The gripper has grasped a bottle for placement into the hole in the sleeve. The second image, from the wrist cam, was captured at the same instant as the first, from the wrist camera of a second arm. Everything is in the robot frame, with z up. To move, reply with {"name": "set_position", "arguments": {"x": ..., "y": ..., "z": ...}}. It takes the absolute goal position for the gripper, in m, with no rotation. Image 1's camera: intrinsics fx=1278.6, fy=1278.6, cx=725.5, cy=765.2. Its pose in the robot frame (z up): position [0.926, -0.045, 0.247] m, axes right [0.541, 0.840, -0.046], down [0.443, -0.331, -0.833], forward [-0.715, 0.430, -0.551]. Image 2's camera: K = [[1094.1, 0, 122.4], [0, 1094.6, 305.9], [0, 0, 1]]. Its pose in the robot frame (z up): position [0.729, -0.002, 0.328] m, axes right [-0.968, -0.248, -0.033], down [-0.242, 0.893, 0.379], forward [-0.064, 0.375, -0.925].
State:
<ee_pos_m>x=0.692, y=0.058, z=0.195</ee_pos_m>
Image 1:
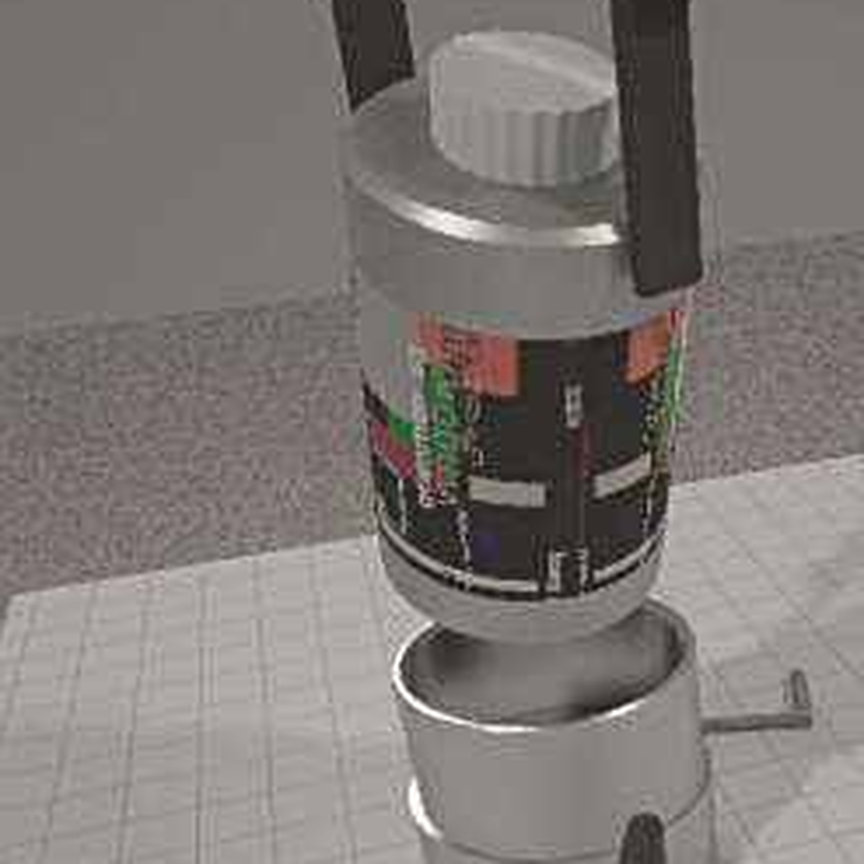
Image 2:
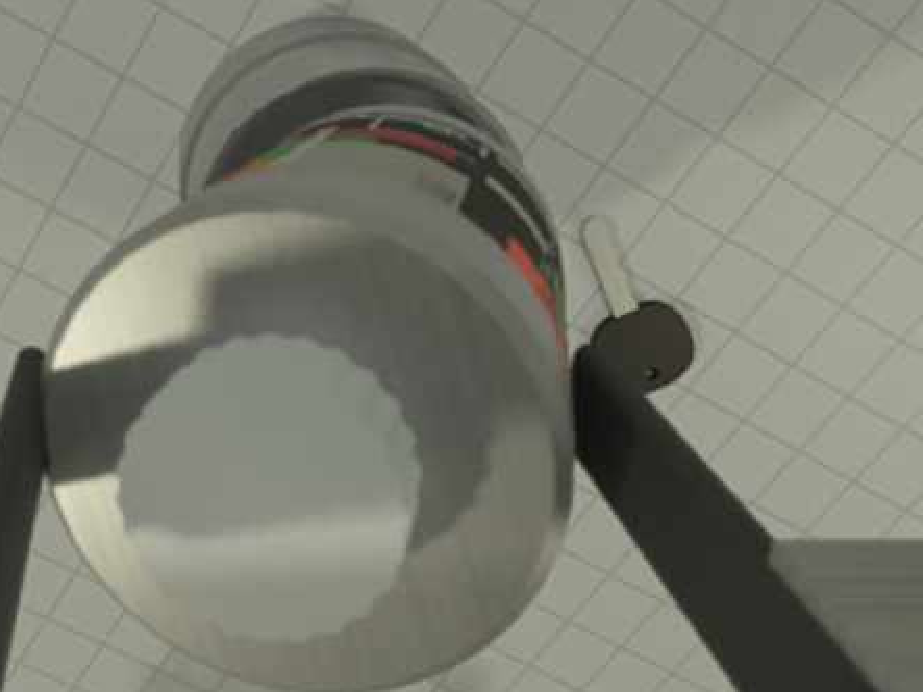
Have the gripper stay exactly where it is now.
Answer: {"name": "set_position", "arguments": {"x": 0.692, "y": 0.058, "z": 0.195}}
